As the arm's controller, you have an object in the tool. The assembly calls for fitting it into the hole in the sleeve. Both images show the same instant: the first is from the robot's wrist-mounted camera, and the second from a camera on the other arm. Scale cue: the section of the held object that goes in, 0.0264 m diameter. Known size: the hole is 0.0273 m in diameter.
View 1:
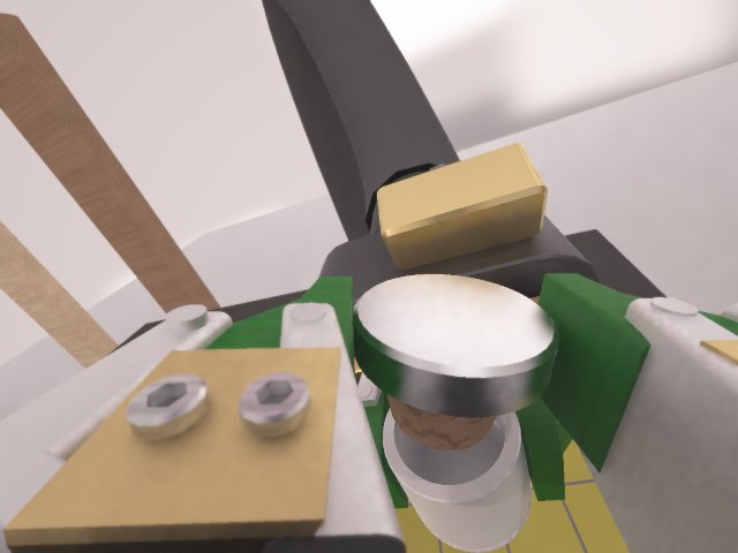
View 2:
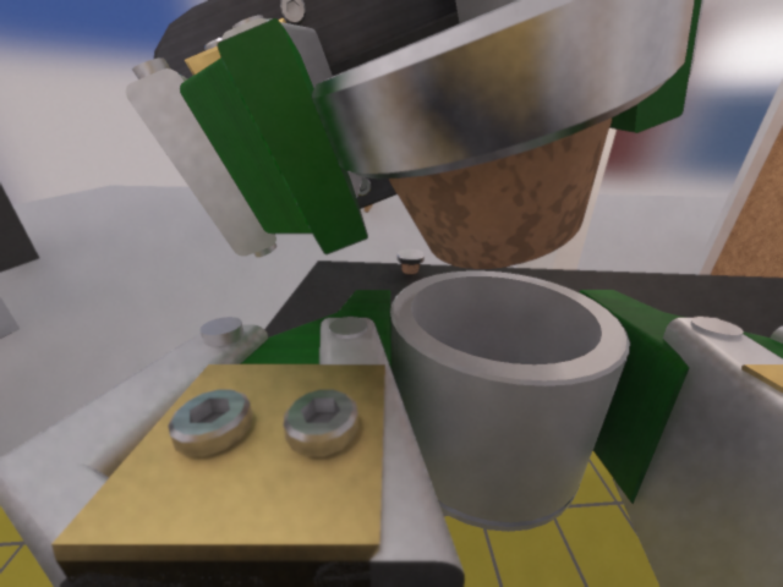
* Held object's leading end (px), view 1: (439, 407)
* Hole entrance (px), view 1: (446, 425)
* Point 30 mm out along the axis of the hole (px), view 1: (413, 339)
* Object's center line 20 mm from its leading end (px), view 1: (447, 328)
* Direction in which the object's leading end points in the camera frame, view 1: [0.00, 0.93, 0.38]
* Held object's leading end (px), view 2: (499, 225)
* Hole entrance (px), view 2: (499, 309)
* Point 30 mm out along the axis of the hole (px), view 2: (536, 79)
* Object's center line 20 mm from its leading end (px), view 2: (476, 71)
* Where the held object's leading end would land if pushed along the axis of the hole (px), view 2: (489, 299)
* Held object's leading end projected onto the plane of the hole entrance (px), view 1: (450, 438)
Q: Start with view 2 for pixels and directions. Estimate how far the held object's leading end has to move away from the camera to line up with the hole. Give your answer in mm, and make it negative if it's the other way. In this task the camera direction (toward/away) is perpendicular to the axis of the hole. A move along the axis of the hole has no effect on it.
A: -3.0
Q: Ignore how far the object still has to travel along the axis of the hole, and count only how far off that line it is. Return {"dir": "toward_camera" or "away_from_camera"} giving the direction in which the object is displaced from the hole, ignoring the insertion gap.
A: {"dir": "away_from_camera"}
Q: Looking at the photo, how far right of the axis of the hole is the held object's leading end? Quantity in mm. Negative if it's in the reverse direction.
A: -1.8
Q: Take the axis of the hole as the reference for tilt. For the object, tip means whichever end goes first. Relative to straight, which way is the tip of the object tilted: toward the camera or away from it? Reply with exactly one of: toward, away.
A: away
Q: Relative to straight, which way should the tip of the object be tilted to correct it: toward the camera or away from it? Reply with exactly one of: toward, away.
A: toward
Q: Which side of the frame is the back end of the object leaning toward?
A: Left
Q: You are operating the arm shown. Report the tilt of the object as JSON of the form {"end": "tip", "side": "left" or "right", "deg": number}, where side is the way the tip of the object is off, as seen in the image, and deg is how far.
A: {"end": "tip", "side": "right", "deg": 14}
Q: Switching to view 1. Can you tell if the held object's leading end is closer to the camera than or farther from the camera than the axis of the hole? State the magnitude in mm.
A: Closer, 3.5 mm
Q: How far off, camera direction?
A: 3.5 mm too close to the camera.
